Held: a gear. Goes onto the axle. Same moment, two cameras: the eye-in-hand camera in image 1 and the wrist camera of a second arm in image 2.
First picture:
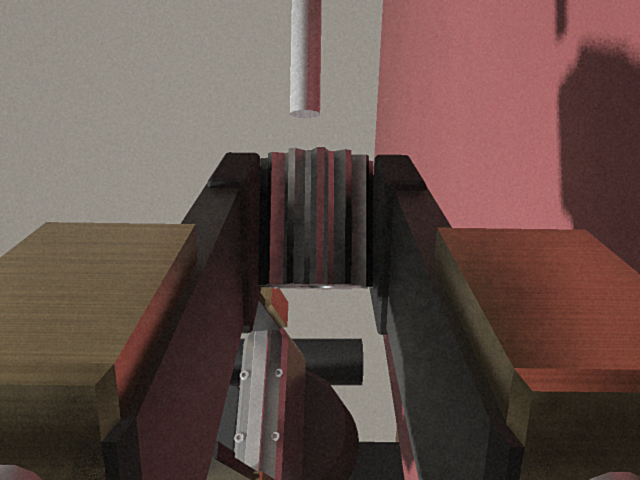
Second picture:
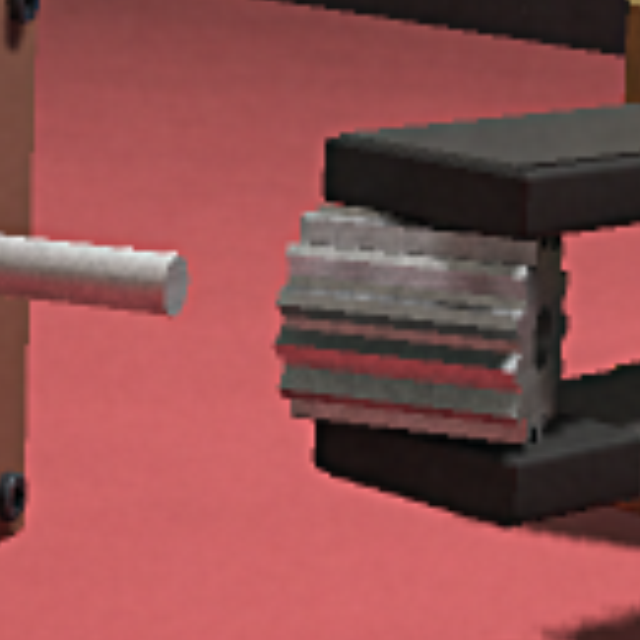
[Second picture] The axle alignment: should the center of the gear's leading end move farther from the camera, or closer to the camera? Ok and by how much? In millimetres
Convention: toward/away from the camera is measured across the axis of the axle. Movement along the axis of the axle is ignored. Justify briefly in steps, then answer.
The second picture: leading end at (309, 311), axle at (176, 285)
The first picture: leading end at (316, 162), axle at (305, 114)
Let g be the gap along the axis, d the offset away from the second picture's camera, and s the offset downward in the second picture
s ≈ 0.9 mm
In the second picture it looks 12.8 mm out along the axis: 0.92 g + 0.39 d = 12.8
In the first picture it looks 8.4 mm out along the axis: 0.96 g - 0.27 d + 0.05 s = 8.4
Solving: g = 10.8 mm, d = 7.4 mm
Answer: Closer, 7.4 mm

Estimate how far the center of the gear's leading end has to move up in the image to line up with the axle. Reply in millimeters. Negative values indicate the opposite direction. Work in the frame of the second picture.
+0.9

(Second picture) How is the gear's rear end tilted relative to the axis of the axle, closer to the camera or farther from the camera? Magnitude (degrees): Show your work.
If it were straight, the gear would be seen about 70° from end-on
It's seen about 72° from end-on
Its rear end leans 72 - 70 = 2° farther from the camera, so its leading end points closer to the camera
Answer: Farther, 2 degrees
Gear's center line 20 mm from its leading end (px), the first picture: (315, 272)
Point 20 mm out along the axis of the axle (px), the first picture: (303, 217)
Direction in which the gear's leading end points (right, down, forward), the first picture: [0.01, -0.99, 0.12]
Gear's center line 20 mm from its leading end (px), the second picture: (516, 334)
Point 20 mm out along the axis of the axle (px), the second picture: (377, 309)
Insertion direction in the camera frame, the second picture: [-0.90, -0.07, 0.43]
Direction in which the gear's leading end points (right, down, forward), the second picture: [-0.92, -0.07, 0.39]
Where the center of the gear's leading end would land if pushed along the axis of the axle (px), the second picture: (205, 298)
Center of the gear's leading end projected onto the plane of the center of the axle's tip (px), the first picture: (317, 103)
